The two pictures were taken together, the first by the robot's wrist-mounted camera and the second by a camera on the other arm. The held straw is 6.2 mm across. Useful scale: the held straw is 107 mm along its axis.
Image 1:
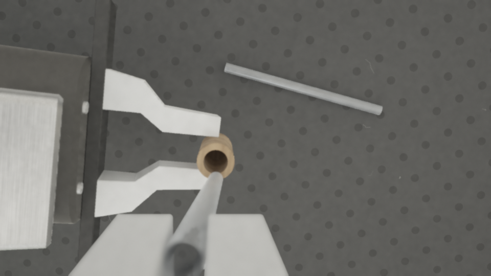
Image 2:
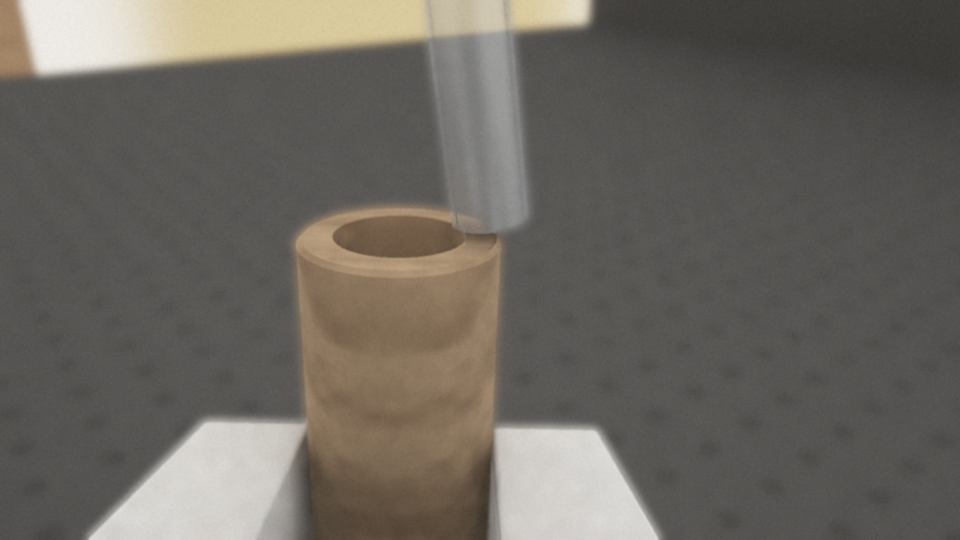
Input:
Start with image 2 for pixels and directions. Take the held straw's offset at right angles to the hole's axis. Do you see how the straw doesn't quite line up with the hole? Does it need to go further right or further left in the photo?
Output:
It needs to go further left.

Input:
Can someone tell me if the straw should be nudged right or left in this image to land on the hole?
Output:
It should be nudged left.

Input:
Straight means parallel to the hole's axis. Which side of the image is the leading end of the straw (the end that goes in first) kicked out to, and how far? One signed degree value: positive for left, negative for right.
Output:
-8°

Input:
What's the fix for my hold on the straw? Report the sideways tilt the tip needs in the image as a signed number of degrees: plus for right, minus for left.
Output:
-8°

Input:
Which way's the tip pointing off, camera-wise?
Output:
Away from the camera.

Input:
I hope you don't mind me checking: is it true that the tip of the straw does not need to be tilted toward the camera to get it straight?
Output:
No

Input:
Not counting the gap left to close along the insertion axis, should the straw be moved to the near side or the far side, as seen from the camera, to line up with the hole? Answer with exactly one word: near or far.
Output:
near

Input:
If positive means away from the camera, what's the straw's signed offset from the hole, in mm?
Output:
+0.7 mm
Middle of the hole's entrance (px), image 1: [215, 161]
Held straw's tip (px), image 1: [215, 179]
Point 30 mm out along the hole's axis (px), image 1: [214, 179]
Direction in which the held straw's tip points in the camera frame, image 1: [-0.03, 0.00, 1.00]
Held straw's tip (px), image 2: [490, 219]
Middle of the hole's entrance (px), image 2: [399, 234]
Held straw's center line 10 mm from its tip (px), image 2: [476, 94]
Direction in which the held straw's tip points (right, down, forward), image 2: [0.11, 0.91, 0.41]
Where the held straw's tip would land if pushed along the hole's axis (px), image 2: [489, 233]
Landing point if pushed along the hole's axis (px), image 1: [215, 178]

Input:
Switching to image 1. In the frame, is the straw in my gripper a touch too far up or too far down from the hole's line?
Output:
down

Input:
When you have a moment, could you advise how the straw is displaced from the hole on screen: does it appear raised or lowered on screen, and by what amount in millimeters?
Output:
Lowered, 7.3 mm
